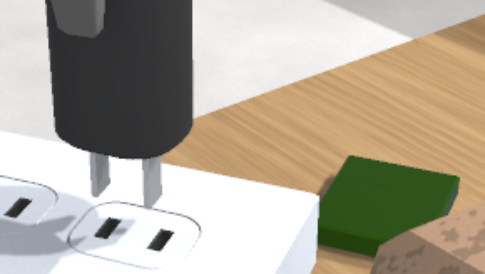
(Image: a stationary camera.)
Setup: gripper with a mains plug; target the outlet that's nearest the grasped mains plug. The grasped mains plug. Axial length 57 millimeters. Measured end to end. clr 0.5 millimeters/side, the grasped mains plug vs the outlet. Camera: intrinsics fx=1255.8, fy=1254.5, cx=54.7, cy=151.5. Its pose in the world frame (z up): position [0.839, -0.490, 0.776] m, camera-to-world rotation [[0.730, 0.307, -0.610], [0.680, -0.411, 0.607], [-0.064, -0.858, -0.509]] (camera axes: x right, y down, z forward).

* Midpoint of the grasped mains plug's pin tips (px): [126, 197]
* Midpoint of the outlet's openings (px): [133, 234]
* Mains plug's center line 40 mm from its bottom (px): [119, 32]
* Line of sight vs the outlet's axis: 55°
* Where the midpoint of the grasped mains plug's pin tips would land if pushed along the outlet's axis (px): [127, 220]
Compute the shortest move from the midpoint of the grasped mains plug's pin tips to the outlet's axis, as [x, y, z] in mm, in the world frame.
[4.4, -3.1, 0.0]
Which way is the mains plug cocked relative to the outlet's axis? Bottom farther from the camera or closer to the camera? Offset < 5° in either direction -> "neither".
neither
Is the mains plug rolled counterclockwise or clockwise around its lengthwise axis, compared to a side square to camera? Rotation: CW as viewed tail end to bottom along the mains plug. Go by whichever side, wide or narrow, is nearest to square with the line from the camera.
Clockwise
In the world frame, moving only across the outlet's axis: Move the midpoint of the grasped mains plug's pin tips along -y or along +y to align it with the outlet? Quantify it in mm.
-y, 3.1 mm
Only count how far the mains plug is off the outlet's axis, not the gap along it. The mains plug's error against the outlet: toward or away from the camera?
Away
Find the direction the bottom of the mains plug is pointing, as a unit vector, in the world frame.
[0.00, 0.00, -1.00]
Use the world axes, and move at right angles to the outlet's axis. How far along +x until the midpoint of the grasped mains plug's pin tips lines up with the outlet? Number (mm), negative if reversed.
+4.4
